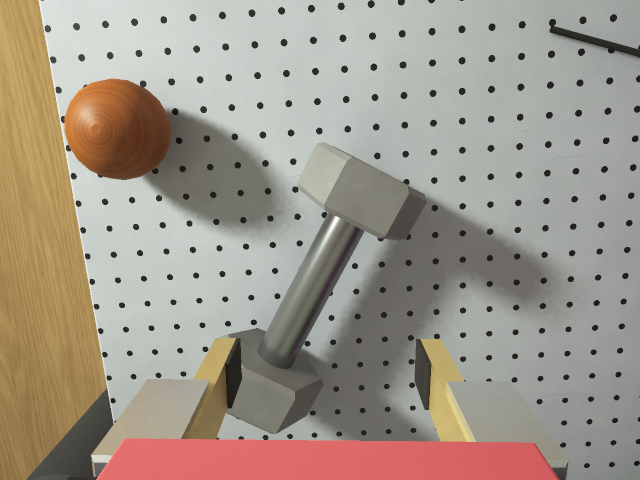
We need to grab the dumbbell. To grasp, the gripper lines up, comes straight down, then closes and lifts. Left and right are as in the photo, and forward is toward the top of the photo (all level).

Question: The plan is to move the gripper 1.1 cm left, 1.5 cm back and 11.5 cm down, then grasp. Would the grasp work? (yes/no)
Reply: no

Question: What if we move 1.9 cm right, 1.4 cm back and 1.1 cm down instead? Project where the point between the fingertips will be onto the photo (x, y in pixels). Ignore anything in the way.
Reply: (380, 381)

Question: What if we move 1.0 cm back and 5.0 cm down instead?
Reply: (327, 329)

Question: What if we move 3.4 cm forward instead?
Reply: (328, 261)
